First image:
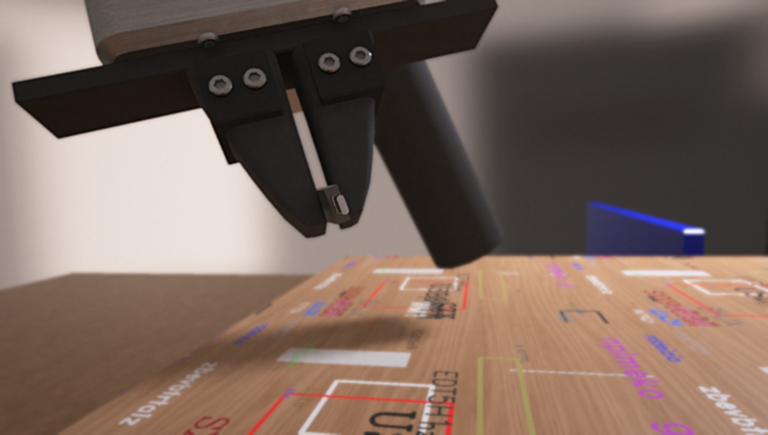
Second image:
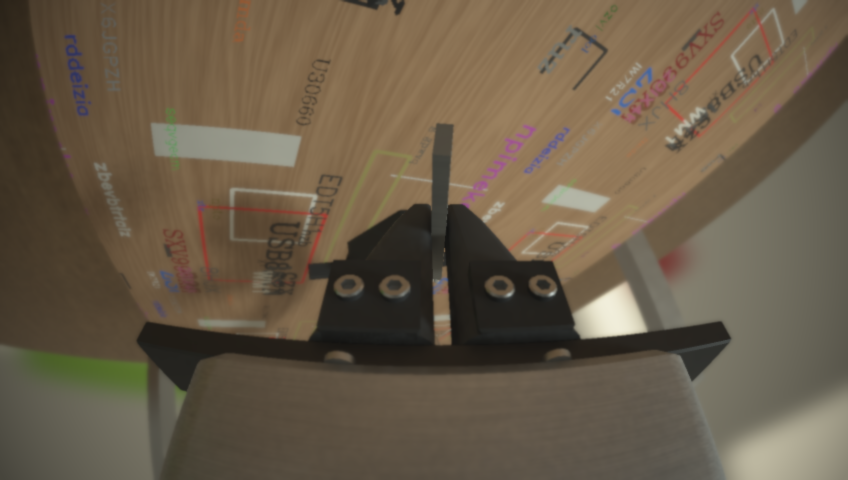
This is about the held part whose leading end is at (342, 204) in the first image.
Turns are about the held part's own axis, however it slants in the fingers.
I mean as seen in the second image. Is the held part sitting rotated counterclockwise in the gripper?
no
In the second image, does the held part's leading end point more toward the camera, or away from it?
away
